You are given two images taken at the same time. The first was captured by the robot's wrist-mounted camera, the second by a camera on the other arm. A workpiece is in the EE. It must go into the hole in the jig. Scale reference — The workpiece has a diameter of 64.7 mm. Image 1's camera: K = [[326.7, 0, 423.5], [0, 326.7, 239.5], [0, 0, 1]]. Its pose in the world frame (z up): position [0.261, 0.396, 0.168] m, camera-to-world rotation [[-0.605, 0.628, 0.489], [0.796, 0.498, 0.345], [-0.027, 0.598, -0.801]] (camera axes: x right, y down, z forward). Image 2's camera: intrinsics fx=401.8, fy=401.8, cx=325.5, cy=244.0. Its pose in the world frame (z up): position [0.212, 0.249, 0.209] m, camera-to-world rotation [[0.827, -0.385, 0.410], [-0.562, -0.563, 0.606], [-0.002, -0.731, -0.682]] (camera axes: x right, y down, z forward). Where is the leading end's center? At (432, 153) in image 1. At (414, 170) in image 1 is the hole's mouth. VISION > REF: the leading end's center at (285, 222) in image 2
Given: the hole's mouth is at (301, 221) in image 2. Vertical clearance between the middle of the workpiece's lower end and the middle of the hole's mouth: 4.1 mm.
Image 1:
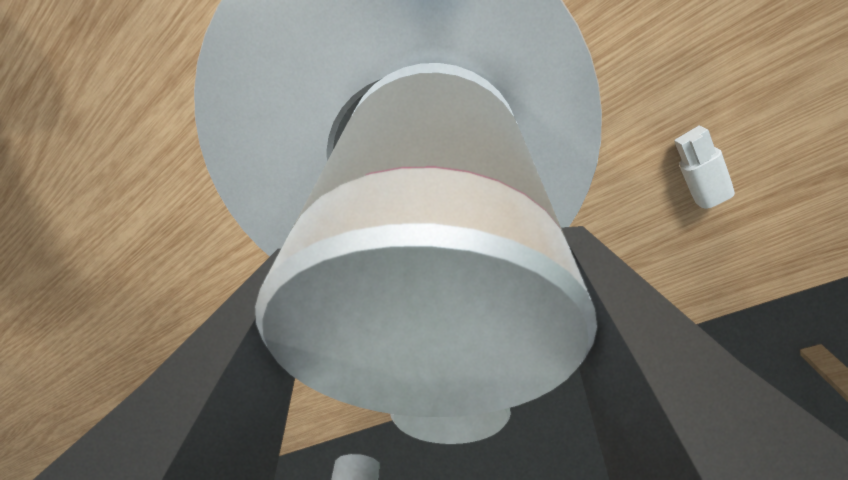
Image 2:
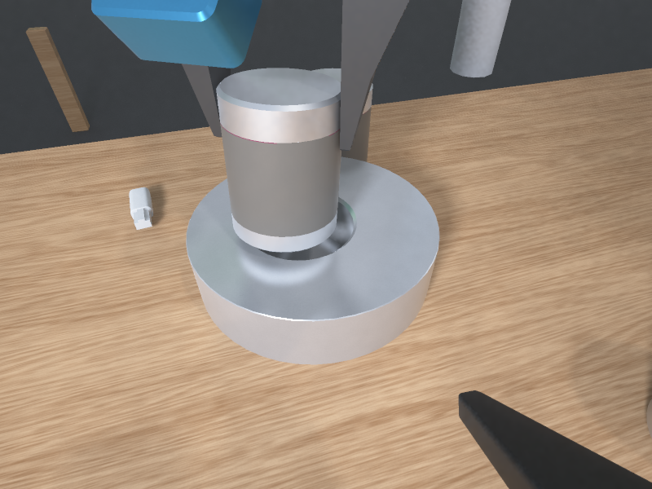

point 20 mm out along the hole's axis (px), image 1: (411, 193)
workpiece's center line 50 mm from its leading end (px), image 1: (428, 240)
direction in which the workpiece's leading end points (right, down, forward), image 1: [0.04, -0.67, 0.74]
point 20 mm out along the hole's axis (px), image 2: (299, 195)
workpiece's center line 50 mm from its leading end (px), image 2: (283, 148)
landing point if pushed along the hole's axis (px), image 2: (285, 227)
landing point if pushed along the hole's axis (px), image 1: (432, 149)
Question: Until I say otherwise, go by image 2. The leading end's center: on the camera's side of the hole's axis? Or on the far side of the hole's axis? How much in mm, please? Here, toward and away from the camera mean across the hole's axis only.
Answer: camera's side, 4.9 mm
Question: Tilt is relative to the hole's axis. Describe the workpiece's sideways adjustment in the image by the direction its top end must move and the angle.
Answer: Left, 3°
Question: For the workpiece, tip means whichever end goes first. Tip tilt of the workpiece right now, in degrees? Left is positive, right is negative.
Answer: +3°
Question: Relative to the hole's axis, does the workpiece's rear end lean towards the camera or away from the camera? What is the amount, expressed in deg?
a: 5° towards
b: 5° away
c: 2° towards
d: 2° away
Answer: b
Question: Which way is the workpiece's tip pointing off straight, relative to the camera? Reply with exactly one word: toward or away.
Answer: toward
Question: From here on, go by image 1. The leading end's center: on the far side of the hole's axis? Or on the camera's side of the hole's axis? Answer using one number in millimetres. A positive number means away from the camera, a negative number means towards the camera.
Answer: -9.2
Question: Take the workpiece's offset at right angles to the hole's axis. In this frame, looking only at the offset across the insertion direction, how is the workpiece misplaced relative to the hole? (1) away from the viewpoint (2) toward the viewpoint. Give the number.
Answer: 2
